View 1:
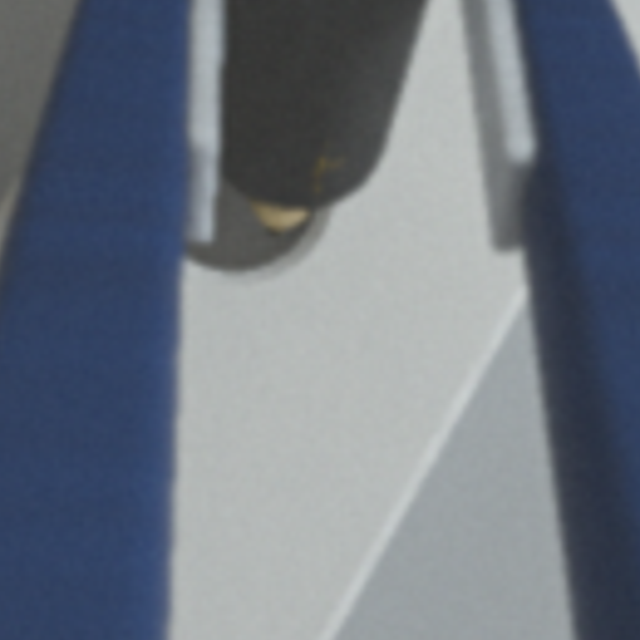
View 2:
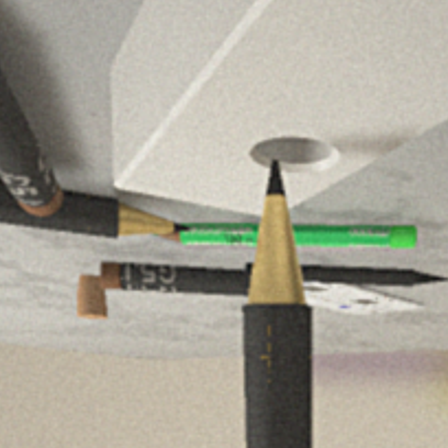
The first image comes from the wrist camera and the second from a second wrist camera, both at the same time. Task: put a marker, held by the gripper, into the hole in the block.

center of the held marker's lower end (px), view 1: (274, 227)
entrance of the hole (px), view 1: (233, 178)
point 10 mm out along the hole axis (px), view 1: (240, 144)
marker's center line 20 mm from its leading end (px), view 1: (290, 145)
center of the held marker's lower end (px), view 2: (275, 160)
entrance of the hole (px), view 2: (294, 156)
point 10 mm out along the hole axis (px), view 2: (294, 211)
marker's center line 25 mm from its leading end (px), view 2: (277, 301)
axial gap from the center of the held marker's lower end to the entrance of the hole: 3 mm
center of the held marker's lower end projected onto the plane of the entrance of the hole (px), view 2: (275, 146)
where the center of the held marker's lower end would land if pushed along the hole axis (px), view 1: (272, 234)

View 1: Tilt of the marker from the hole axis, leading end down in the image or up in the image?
down

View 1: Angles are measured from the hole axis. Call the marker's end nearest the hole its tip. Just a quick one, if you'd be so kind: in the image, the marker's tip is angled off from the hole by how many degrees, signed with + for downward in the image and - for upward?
+3°

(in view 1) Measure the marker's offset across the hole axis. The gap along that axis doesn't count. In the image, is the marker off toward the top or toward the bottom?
Bottom
